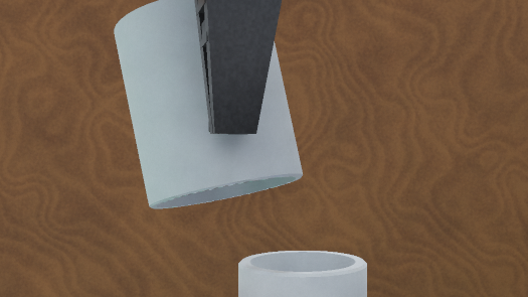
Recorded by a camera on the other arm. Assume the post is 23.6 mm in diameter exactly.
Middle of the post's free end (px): [302, 261]
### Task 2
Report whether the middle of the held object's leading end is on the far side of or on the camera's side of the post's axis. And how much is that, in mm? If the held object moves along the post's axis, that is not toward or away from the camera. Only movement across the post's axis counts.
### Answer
Camera's side, 2.5 mm
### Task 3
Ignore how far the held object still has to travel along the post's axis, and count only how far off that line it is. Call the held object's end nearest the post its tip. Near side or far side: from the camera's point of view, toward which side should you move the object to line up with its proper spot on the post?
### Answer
Far side
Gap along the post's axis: 12.8 mm
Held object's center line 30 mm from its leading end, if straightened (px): [225, 19]
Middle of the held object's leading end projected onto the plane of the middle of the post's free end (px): [228, 264]
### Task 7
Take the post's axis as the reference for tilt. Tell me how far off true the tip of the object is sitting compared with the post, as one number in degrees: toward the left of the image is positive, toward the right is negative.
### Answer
-12°
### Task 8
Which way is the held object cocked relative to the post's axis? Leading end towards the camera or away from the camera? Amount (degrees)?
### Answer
Towards, 9°
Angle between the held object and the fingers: 15°
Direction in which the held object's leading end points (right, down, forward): [0.21, 0.98, -0.05]
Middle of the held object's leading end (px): [227, 192]
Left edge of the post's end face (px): [240, 261]
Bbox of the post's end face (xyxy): [240, 250, 364, 273]
